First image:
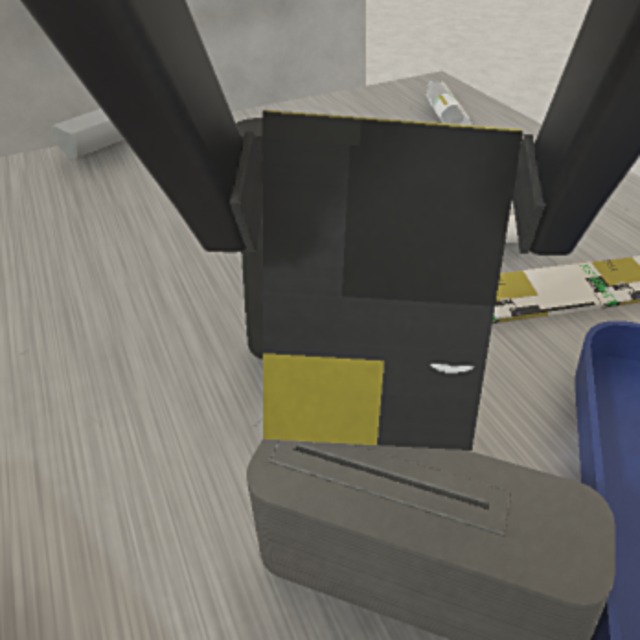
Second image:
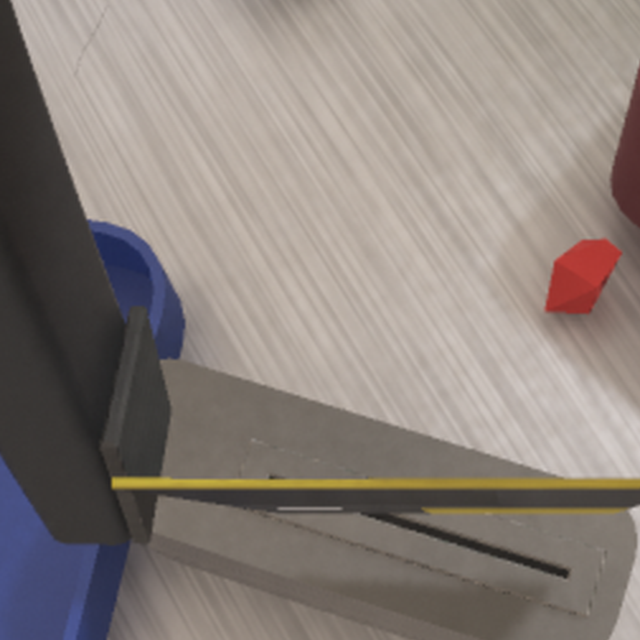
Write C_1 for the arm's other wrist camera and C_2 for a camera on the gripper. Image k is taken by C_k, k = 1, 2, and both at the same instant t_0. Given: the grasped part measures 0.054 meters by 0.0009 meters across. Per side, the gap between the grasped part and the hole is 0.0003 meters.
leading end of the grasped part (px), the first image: [368, 444]
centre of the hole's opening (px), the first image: [387, 474]
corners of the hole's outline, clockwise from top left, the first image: [299, 445], [485, 501], [484, 507], [296, 449]
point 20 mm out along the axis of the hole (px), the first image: [389, 427]
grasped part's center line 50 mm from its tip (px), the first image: [381, 273]
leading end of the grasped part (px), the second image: [447, 511]
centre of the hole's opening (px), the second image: [416, 526]
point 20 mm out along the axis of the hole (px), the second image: [413, 501]
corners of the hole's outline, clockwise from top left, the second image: [272, 476], [565, 568], [563, 577], [269, 484]
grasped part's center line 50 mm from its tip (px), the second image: [425, 499]
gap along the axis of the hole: 13 mm
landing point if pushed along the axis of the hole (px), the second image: [446, 527]
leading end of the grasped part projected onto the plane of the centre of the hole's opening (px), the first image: [368, 474]
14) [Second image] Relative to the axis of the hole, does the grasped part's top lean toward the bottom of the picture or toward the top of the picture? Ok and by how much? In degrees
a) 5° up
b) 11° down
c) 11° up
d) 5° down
b
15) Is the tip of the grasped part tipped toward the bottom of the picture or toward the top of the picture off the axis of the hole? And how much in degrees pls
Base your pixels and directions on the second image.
up, 11°
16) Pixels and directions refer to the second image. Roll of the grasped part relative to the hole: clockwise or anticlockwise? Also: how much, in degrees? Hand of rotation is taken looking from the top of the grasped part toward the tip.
anticlockwise, 17°
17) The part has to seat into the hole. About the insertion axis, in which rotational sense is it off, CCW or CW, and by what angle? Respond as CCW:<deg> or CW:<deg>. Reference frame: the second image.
CCW:17
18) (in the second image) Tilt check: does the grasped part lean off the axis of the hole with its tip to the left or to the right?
right
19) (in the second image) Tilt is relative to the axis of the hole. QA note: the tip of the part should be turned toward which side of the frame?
Left
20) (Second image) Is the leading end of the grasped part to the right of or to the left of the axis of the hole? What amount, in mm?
right, 5 mm
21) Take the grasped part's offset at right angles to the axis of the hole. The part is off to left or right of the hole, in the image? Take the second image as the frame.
Right
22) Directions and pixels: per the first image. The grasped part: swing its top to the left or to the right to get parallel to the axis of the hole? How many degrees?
left, 3°
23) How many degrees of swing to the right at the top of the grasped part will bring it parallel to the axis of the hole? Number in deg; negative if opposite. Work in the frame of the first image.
-3
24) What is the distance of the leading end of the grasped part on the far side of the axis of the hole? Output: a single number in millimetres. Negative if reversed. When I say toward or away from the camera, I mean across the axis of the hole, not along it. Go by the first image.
0
